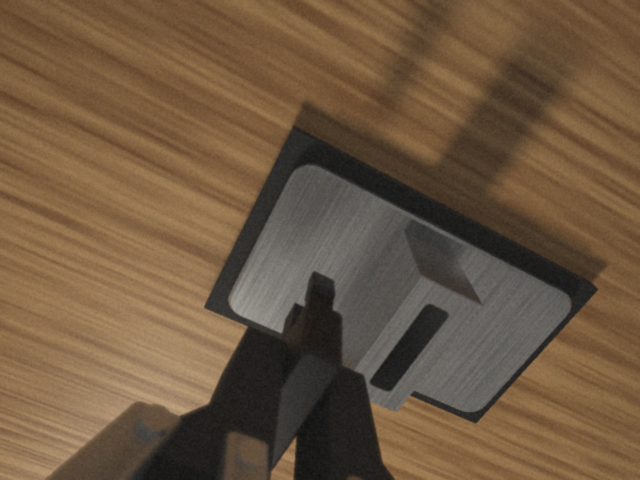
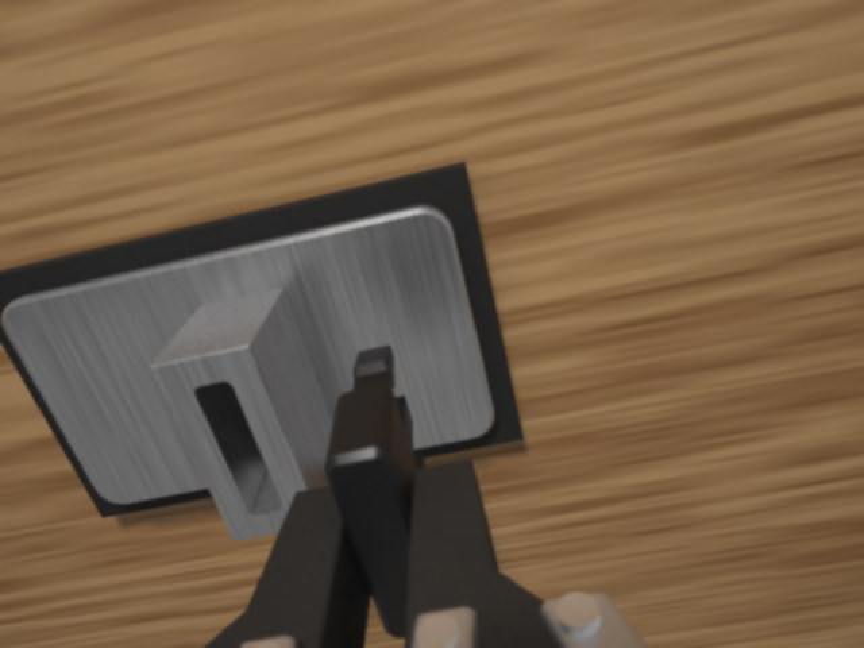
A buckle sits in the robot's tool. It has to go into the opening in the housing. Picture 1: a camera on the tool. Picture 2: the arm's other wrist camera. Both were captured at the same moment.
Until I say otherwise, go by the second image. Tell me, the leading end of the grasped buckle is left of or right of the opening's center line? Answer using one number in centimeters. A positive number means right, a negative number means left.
2.75
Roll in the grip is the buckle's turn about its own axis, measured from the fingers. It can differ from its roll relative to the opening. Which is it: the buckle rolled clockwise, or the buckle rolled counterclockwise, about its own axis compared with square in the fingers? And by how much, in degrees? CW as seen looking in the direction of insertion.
0.0°
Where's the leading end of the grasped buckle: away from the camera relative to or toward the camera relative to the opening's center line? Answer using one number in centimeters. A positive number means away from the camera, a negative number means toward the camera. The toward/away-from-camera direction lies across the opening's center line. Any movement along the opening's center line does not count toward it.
-2.08
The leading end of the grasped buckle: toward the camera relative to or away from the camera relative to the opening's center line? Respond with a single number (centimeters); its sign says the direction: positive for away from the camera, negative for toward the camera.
-2.08
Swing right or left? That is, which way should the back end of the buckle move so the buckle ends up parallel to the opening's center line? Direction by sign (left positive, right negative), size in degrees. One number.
2.3
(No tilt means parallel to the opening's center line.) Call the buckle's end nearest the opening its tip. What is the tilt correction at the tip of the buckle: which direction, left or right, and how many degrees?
Right, 2.3°
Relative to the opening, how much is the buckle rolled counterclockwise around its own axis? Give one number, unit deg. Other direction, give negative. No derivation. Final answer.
0.0
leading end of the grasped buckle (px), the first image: (300, 314)
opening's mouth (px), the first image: (407, 349)
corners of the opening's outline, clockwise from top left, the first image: (427, 302), (451, 313), (389, 393), (367, 383)
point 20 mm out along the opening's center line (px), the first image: (420, 399)
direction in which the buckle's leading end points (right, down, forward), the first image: [0.05, -0.40, 0.92]
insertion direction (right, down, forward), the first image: [0.01, -0.42, 0.91]
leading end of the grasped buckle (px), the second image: (393, 410)
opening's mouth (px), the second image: (240, 451)
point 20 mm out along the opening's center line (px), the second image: (209, 517)
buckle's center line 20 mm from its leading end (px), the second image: (390, 472)
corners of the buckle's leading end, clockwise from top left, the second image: (357, 351), (390, 344), (426, 464), (395, 470)
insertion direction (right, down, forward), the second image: [0.01, -0.42, 0.91]
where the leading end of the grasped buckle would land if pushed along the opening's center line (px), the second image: (393, 408)
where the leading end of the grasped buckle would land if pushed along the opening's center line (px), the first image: (300, 313)
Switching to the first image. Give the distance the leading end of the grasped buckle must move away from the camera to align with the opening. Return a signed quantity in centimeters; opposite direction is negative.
1.65
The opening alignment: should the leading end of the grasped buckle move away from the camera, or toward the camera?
away
